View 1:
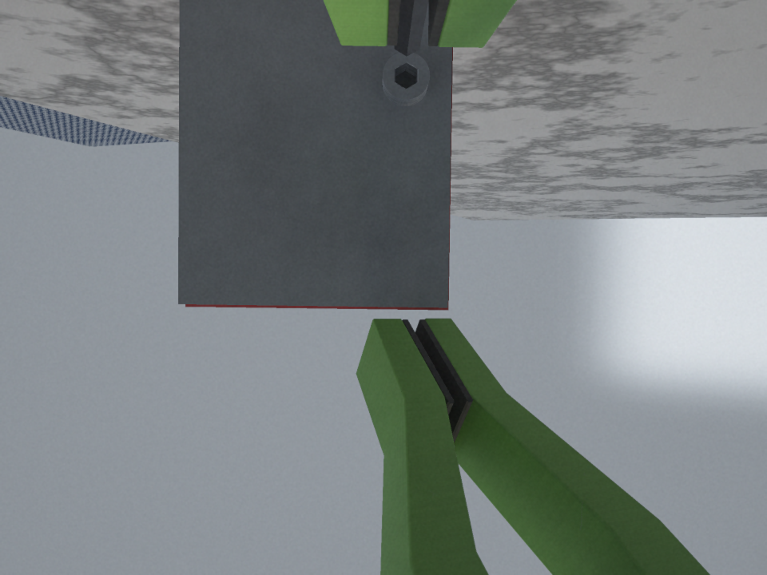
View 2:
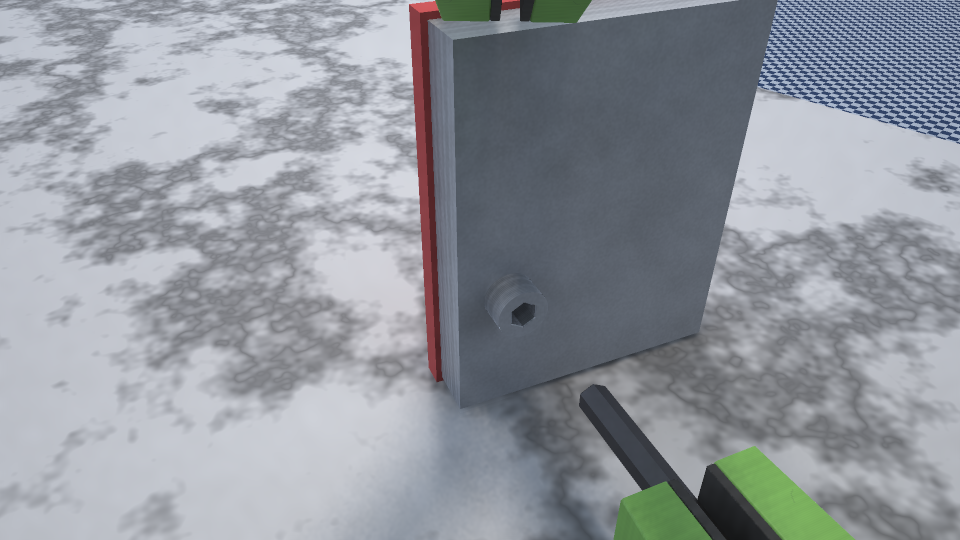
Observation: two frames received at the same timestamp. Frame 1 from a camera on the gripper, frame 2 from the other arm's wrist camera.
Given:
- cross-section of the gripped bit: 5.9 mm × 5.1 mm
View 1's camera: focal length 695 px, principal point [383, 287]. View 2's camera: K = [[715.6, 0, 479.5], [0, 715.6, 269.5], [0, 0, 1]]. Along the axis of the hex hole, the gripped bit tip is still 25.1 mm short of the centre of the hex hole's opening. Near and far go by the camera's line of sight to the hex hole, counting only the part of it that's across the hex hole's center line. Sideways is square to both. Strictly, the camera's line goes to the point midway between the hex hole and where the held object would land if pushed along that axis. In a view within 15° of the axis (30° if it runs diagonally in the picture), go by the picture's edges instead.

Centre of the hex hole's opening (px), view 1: [406, 75]
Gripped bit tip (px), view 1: [406, 42]
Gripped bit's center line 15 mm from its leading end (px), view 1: [410, 15]
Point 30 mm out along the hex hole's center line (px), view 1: [412, 33]
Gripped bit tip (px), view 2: [590, 394]
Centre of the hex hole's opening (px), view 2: [523, 315]
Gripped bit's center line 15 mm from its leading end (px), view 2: [638, 455]
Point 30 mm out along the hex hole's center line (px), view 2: [601, 415]
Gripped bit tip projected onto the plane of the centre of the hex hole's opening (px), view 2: [527, 313]
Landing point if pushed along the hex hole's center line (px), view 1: [402, 76]
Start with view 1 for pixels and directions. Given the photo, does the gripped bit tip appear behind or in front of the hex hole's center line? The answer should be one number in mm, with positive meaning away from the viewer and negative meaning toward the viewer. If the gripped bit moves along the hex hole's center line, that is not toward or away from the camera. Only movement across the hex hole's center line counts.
-0.3
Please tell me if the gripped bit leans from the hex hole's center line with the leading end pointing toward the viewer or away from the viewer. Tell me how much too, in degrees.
0 degrees
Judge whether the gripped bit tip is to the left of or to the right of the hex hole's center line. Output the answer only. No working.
Left
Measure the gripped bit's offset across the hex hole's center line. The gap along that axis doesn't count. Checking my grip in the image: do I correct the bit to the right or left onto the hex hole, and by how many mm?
Right, 0.9 mm
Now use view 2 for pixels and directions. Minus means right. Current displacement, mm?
-0.8 mm
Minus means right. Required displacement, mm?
0.8 mm
